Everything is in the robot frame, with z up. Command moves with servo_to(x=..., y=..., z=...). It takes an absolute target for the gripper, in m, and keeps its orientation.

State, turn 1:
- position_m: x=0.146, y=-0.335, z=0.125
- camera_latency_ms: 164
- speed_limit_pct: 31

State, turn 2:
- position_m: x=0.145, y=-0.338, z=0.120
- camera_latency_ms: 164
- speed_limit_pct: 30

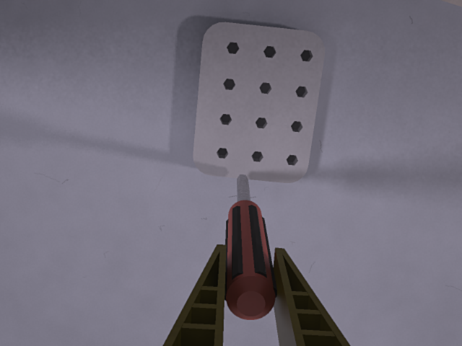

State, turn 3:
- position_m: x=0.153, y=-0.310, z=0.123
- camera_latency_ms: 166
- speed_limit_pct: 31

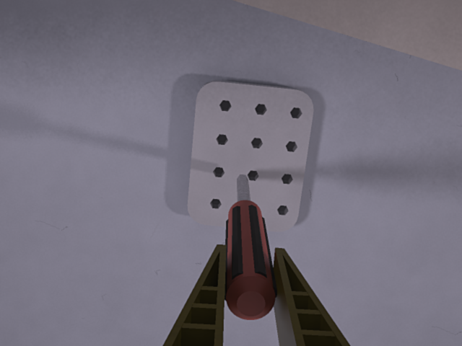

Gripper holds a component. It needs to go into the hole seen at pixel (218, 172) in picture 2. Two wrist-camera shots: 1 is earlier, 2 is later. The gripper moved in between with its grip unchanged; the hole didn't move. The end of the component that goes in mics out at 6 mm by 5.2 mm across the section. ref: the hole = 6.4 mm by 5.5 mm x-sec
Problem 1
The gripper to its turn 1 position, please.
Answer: servo_to(x=0.146, y=-0.335, z=0.125)
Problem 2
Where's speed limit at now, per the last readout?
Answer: 31%
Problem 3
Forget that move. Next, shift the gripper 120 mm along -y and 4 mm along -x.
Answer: servo_to(x=0.149, y=-0.430, z=0.123)
